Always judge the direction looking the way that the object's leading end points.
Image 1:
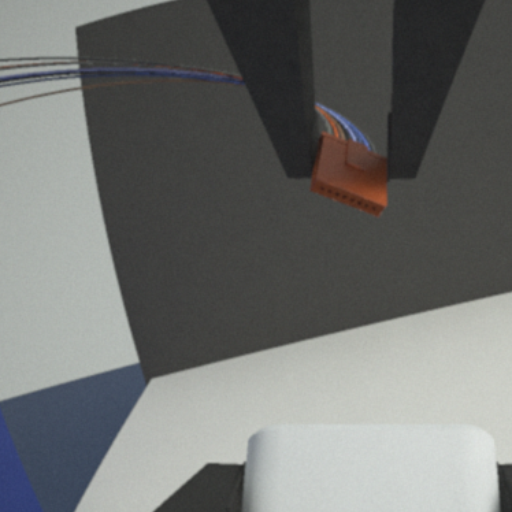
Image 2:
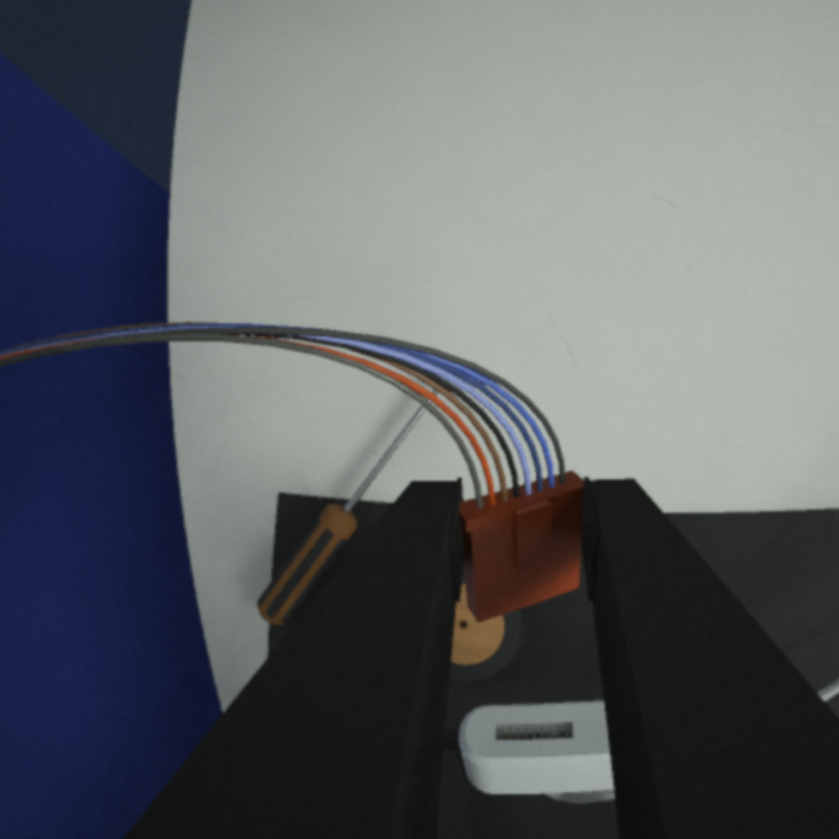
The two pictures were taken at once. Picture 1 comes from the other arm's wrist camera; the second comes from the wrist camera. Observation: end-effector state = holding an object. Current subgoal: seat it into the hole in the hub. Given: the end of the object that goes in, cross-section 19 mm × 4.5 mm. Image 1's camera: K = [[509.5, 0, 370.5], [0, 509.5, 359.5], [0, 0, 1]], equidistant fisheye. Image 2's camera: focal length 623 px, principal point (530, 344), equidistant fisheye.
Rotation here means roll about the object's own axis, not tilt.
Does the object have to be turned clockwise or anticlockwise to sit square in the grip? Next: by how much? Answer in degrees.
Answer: 26.5° clockwise
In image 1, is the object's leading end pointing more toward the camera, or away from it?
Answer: Toward
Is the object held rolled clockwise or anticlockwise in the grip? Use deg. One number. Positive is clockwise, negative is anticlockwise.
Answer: -26.5
